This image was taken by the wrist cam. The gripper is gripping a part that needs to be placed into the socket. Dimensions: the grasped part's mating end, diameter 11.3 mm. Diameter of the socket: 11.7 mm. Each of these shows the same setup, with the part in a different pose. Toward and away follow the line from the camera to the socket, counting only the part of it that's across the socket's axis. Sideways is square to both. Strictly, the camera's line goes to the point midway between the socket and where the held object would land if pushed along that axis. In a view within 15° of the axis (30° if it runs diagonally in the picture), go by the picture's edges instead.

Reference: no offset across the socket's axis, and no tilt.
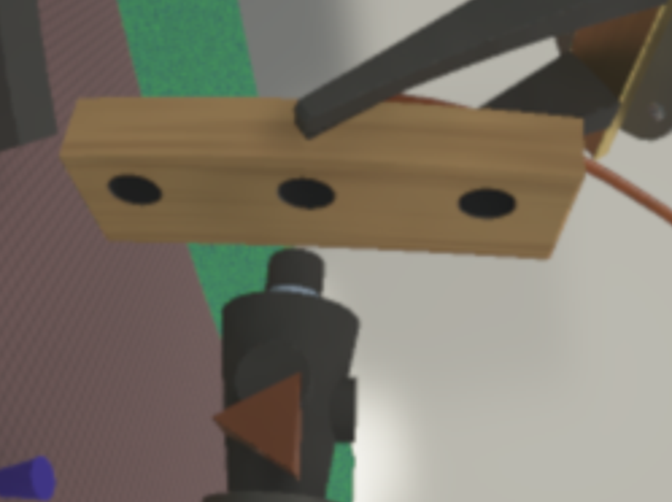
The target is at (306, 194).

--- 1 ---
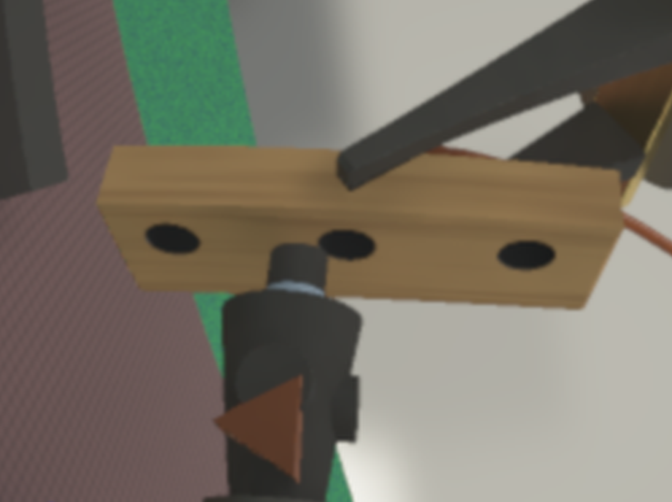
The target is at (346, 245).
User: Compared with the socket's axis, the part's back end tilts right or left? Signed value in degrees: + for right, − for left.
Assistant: 0
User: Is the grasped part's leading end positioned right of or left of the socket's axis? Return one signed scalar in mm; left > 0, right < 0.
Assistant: 9.0
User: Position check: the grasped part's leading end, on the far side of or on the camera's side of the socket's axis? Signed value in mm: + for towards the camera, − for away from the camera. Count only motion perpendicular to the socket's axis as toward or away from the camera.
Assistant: 6.6
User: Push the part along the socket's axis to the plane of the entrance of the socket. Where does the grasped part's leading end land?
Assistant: (304, 222)

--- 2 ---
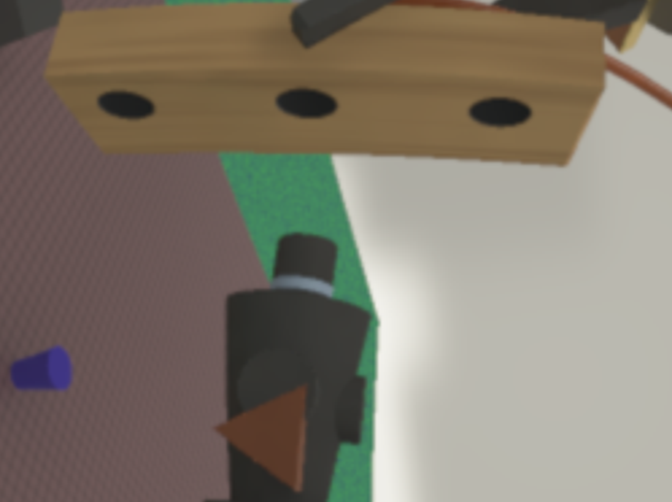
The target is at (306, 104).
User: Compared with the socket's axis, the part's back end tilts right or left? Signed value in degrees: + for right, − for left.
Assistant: -3
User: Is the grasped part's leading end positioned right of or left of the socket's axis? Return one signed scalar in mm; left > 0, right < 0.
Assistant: -3.3
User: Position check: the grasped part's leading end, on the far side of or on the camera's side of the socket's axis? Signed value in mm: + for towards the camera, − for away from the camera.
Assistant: -2.4
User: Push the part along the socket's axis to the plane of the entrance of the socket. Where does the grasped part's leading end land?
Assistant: (322, 111)

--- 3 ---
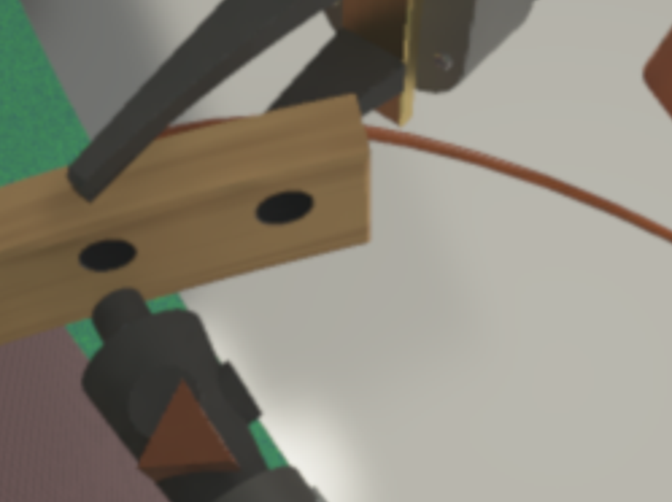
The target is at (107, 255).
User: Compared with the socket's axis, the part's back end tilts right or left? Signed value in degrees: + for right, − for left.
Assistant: 19
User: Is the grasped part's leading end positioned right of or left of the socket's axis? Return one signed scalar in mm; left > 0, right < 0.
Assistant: -0.4
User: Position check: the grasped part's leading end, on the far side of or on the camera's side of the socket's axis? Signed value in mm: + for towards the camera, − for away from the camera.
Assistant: -2.3
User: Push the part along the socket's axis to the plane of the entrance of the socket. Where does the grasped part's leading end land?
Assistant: (110, 261)

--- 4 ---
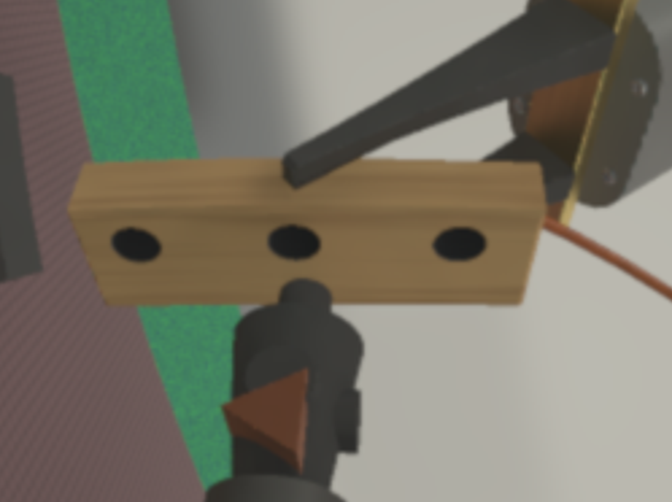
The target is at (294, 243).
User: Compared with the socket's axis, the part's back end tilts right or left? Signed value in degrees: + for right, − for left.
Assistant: -4
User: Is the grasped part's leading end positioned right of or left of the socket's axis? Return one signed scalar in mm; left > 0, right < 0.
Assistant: -3.7
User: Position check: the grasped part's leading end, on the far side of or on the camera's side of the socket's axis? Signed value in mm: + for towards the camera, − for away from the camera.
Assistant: 2.2
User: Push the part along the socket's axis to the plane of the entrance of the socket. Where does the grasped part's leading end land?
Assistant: (311, 238)

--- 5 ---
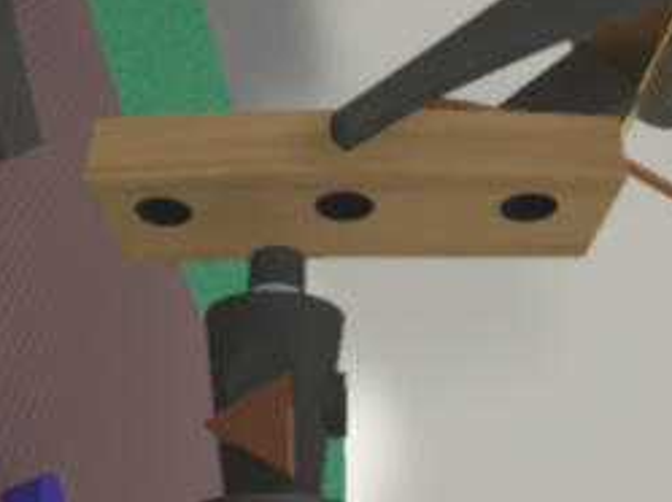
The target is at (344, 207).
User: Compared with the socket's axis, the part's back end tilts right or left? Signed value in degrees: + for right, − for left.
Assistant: 0
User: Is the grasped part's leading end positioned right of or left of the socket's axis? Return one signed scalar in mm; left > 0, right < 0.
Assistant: 12.4
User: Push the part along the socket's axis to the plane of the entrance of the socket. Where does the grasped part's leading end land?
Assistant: (281, 209)

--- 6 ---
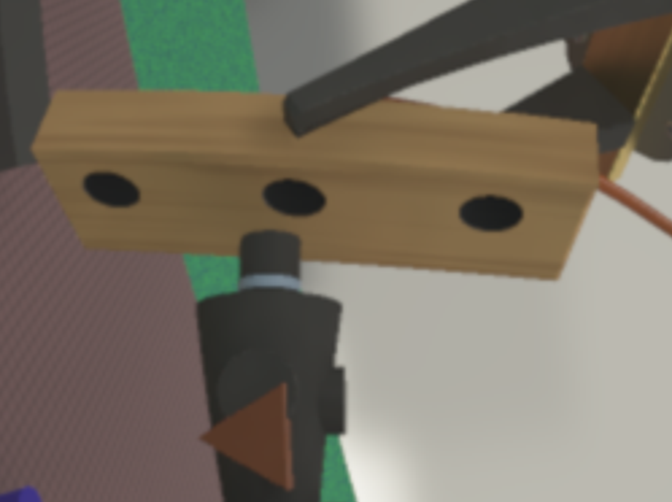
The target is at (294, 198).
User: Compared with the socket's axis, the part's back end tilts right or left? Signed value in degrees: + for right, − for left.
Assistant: 9
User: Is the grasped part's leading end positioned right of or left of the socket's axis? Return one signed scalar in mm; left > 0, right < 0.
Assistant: 2.8
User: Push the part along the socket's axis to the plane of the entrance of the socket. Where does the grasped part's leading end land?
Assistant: (279, 197)

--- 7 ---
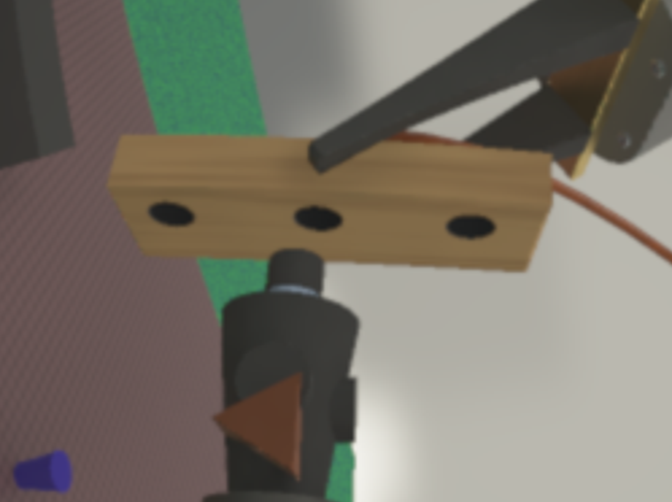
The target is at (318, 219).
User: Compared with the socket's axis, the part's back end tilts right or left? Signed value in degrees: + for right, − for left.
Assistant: 0
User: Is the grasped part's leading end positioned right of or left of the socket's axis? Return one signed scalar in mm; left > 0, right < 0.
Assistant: 3.3
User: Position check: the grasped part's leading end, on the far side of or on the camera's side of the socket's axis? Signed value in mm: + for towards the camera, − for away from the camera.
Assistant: 27.7
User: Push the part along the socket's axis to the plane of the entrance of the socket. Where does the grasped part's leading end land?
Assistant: (312, 151)
